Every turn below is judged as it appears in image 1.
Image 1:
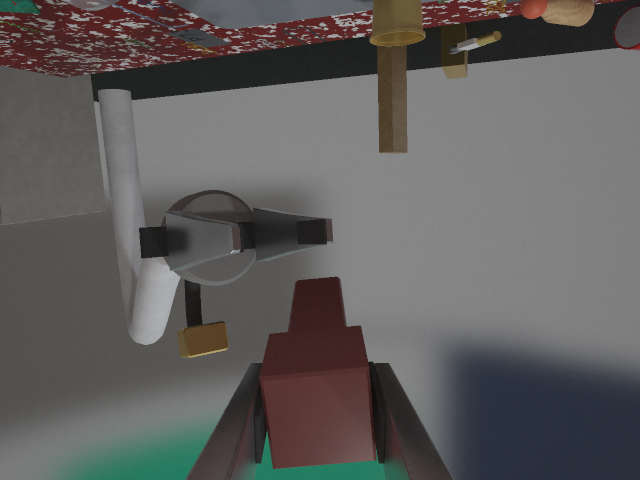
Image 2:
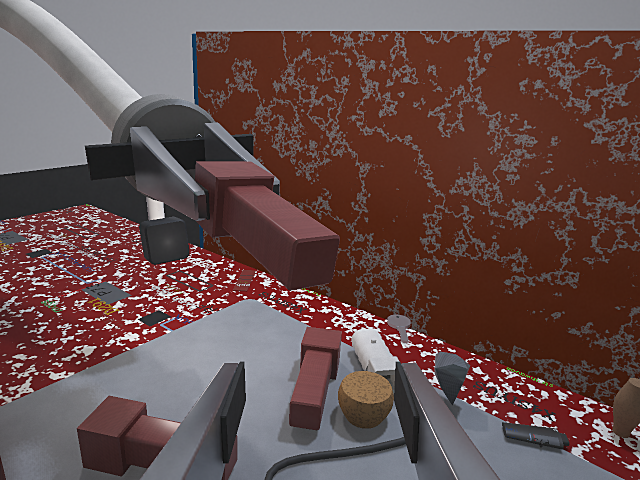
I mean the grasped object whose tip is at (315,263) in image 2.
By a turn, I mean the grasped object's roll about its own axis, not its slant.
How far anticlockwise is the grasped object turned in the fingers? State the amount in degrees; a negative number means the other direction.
+5.7
